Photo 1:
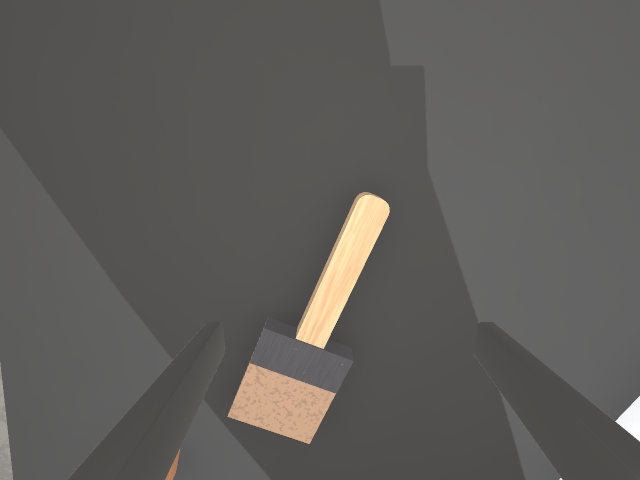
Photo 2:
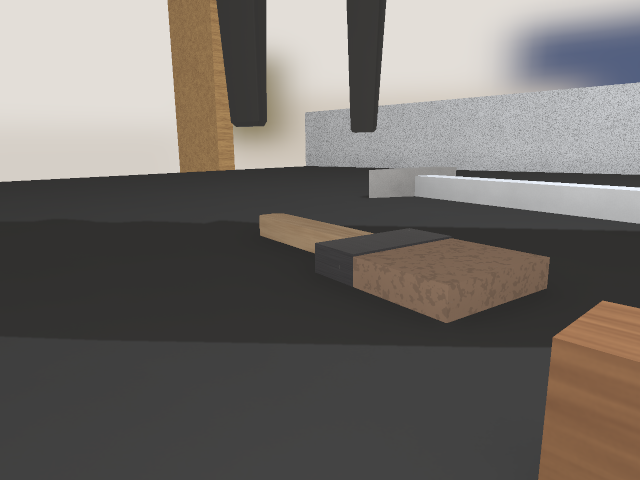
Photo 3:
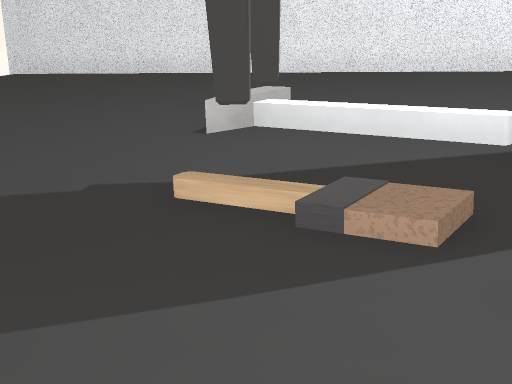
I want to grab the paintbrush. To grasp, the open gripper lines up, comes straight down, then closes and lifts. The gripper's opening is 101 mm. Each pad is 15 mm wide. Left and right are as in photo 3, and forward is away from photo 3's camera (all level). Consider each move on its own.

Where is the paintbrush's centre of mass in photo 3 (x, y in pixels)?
(333, 202)

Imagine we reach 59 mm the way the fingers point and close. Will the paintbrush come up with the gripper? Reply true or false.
true

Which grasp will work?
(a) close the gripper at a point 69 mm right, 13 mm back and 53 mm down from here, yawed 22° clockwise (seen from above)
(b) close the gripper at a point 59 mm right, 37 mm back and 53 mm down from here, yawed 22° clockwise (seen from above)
(b)

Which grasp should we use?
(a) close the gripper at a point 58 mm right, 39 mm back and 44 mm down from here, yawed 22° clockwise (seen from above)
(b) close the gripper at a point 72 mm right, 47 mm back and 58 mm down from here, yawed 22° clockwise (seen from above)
(b)

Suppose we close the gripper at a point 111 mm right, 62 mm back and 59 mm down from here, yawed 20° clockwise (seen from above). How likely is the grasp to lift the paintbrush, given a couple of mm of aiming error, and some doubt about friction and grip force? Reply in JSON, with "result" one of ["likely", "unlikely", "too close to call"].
{"result": "unlikely"}

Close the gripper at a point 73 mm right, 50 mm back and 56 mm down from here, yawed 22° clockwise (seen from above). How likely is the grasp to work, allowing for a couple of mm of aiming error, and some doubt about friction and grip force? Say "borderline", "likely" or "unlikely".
likely

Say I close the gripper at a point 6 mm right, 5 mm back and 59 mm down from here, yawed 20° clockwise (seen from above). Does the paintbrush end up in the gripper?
Yes

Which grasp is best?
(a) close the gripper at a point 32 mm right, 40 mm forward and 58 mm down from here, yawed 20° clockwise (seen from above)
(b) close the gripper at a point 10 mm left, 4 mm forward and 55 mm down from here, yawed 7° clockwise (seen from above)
(b)
